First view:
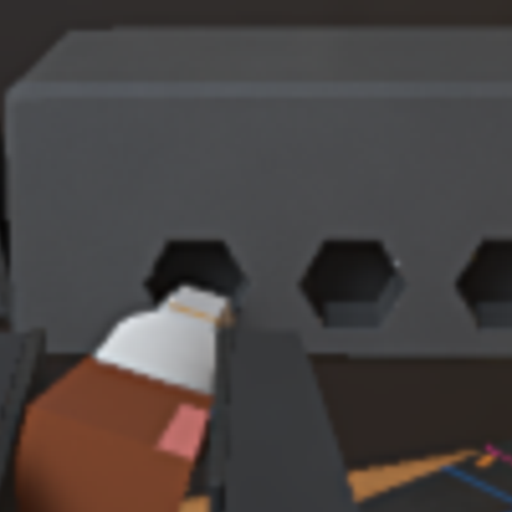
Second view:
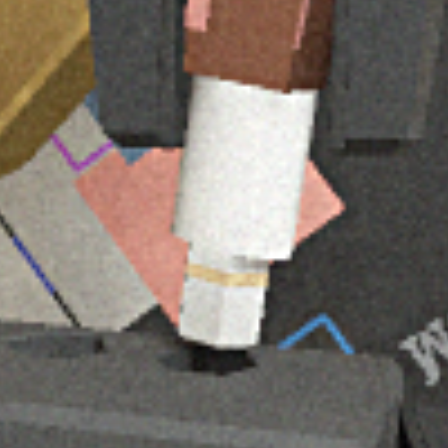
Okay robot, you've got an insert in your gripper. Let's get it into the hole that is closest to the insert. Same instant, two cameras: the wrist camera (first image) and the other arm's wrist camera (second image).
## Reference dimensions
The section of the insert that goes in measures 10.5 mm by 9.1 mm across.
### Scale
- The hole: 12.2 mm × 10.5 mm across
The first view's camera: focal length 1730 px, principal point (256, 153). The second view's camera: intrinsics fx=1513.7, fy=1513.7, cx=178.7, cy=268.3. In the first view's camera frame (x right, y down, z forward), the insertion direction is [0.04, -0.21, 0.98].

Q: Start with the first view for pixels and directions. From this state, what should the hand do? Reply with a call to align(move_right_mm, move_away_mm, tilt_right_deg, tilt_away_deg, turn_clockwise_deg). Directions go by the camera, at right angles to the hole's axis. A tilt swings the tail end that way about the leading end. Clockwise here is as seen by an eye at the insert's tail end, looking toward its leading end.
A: align(-1.1, -4.4, 6, -2, -16)
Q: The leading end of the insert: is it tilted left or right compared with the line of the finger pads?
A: right
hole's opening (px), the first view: (196, 285)
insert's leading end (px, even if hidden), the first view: (196, 328)
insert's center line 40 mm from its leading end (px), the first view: (113, 463)
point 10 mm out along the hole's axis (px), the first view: (189, 311)
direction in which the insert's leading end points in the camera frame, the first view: [0.15, -0.21, 0.97]
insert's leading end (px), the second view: (216, 334)
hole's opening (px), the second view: (206, 359)
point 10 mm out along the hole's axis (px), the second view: (209, 272)
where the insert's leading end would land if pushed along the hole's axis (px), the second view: (216, 348)
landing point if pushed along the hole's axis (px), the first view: (197, 323)
